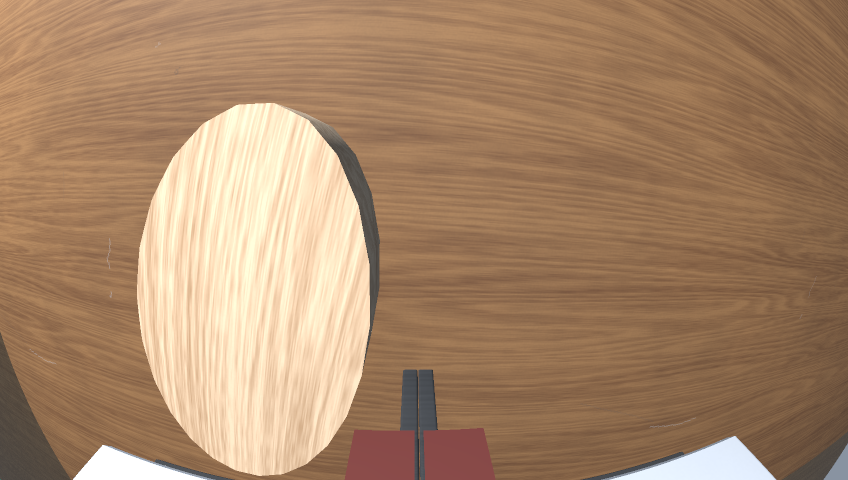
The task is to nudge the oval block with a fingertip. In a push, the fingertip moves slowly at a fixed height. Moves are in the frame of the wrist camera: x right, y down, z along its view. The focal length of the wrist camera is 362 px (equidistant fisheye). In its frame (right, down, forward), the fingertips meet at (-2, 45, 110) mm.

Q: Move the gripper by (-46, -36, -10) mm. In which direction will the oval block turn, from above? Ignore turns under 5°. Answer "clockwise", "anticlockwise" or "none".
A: anticlockwise

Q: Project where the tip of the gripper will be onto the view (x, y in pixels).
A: (264, 269)

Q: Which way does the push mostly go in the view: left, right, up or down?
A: left

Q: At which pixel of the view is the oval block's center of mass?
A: (252, 317)

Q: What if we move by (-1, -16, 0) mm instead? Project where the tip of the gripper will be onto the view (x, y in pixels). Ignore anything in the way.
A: (416, 334)
